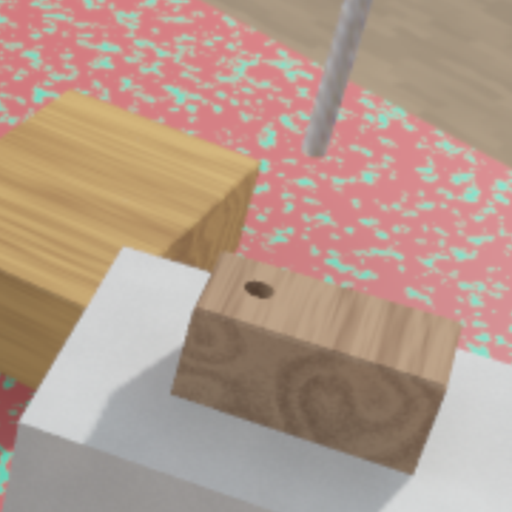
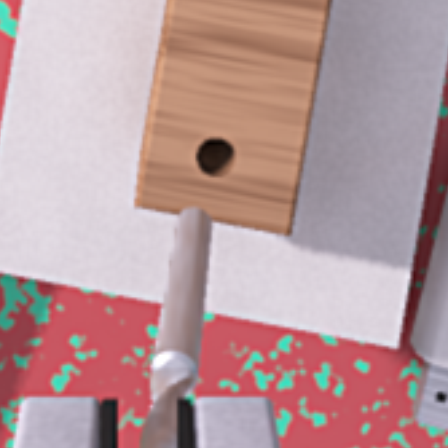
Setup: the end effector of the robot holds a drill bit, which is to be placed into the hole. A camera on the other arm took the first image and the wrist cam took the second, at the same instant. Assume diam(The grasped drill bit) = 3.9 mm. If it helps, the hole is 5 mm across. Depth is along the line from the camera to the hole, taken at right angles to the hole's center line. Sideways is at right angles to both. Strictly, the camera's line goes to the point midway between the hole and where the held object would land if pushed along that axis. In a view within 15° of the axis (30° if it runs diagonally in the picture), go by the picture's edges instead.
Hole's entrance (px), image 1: (259, 289)
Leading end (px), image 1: (312, 153)
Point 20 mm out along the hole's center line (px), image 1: (289, 186)
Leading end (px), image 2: (194, 224)
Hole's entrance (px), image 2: (216, 157)
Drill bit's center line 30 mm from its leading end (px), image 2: (173, 379)
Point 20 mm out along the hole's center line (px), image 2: (219, 226)
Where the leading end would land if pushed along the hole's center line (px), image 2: (193, 138)
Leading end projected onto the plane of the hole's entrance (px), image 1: (274, 283)

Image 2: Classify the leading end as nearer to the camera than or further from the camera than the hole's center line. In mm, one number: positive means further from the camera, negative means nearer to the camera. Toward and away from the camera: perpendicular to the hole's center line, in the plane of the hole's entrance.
-2.4

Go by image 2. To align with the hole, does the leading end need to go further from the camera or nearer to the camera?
Further

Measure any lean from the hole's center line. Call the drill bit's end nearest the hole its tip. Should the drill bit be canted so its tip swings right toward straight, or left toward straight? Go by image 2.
Left

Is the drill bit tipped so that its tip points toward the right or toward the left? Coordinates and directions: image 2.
Its tip points toward the right.

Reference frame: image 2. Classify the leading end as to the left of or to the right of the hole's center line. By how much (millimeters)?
Left, 2.7 mm

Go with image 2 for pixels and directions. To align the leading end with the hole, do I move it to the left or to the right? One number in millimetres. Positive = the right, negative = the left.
2.7
